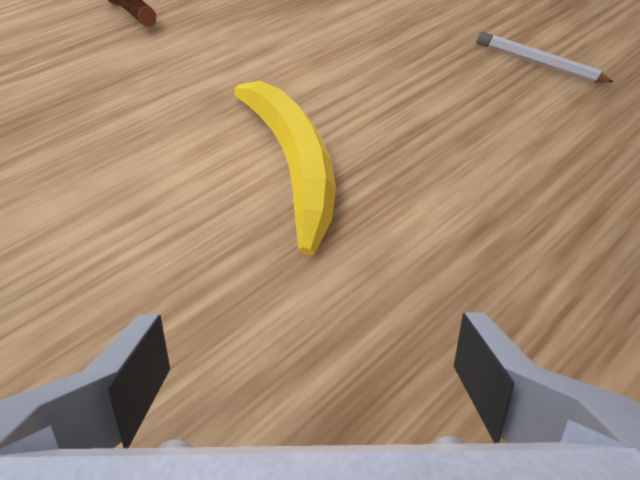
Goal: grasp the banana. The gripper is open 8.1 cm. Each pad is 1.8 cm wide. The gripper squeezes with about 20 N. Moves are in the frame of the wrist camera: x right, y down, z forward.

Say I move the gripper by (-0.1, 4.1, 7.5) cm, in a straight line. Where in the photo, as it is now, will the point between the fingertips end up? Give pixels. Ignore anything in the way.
(313, 382)

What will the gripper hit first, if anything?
The table

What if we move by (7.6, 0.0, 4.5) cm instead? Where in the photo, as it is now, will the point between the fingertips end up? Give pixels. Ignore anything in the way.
(503, 310)

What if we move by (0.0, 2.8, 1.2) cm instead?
(313, 421)
